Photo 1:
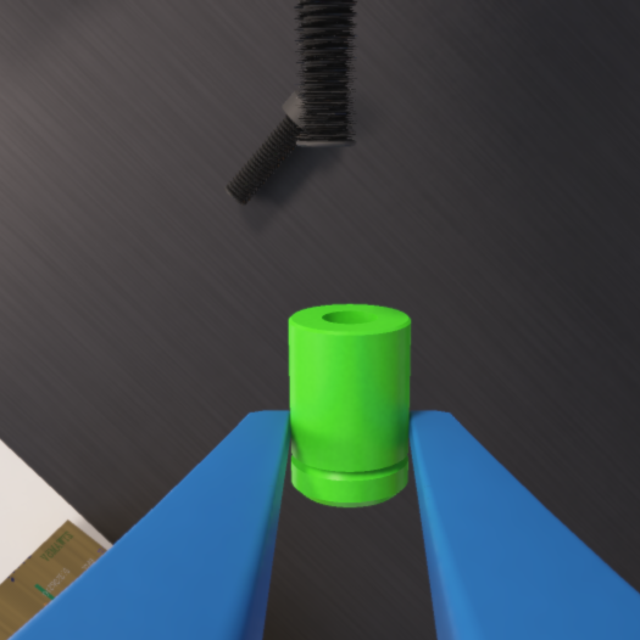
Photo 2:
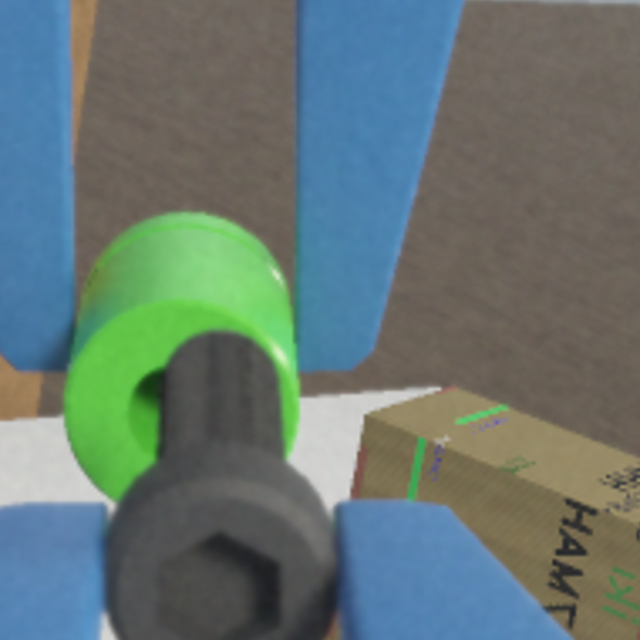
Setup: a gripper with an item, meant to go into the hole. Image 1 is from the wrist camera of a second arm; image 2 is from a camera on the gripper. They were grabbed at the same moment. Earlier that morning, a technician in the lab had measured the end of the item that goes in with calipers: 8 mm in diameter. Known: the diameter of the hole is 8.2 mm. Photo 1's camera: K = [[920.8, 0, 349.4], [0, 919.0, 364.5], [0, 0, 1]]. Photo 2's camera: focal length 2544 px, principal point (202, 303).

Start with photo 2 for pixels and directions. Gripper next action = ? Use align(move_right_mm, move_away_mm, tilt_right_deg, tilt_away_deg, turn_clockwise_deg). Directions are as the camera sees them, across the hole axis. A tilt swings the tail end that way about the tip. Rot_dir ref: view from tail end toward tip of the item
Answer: align(-2.6, 10.9, 0, 0, 0)

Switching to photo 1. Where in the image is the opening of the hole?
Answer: (349, 317)

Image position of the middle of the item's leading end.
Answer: (326, 145)

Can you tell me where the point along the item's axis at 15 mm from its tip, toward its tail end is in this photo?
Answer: (325, 20)

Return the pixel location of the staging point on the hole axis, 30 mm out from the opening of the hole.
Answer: (349, 104)

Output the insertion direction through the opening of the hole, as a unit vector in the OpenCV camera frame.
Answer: [0.00, 0.96, 0.28]

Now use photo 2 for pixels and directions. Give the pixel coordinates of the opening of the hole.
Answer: (181, 413)

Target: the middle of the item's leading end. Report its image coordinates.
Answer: (220, 384)

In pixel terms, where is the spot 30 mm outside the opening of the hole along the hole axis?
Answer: (174, 568)

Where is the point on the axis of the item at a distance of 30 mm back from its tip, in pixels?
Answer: (220, 563)

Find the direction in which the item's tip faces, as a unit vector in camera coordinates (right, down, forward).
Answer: [0.01, -0.29, 0.96]

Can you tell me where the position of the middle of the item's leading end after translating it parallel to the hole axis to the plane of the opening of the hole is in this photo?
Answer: (220, 276)

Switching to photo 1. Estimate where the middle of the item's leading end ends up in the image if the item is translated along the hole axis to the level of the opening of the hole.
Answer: (328, 336)

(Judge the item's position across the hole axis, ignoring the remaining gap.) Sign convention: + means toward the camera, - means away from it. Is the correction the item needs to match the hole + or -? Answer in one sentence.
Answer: The correction is -.

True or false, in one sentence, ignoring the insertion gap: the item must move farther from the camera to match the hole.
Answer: True, it must move farther from the camera.
